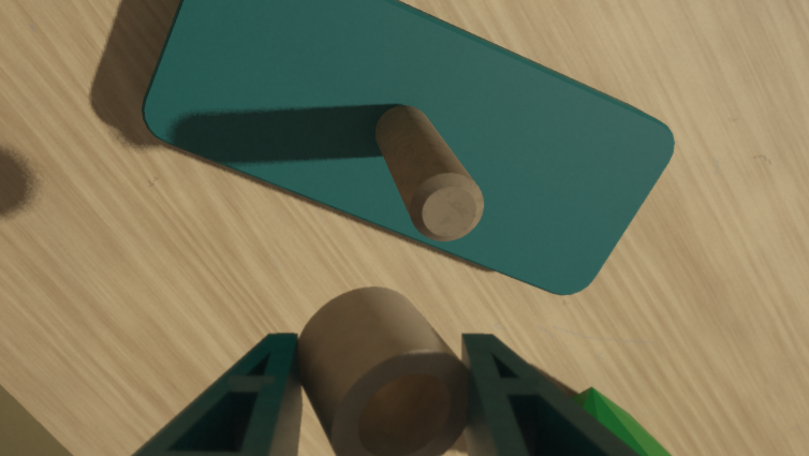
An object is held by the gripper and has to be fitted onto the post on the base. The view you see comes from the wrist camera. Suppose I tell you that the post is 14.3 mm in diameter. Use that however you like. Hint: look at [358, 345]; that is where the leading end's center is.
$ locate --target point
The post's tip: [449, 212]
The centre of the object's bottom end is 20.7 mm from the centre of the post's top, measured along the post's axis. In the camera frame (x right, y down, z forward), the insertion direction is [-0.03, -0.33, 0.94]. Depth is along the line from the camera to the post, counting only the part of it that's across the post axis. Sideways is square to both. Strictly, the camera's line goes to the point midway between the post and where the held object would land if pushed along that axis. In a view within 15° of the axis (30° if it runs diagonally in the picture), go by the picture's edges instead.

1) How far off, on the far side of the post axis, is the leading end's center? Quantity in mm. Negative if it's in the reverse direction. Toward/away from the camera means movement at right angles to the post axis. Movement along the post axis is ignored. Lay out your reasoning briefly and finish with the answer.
Leading end at [358, 345], post at [449, 212]
Gap along the axis ≈ 20.7 mm
Pushed straight on, it lands at [346, 282]
Its miss has a component of 33.3 px further from the camera
Scale that way ≈ 4.65 px/mm
Offset = 33.3 / 4.65 = 7.2 mm
Answer: 7.2
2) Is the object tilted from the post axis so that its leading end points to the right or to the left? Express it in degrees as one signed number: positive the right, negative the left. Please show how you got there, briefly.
Leading end at [358, 345]
10 mm back along its center line: [383, 383]
If it were straight, that would be at [366, 384]
The difference has a component of 16.1 px to the right
At about 6.5 px/mm, that's 16.1 / 6.5 = 2.5 mm
Its rear end leans asin(2.5 / 10) = 14° that way, so its leading end points to the left
Answer: -14
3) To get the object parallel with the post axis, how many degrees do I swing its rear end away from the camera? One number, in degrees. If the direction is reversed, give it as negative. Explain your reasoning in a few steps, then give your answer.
If it were straight, the object would be seen about 35° from end-on
It's seen about 42° from end-on
Its rear end leans 42 - 35 = 7° further from the camera, so its leading end points nearer to the camera
Answer: -7
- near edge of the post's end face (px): [441, 188]
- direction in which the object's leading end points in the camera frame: [-0.31, -0.34, 0.89]
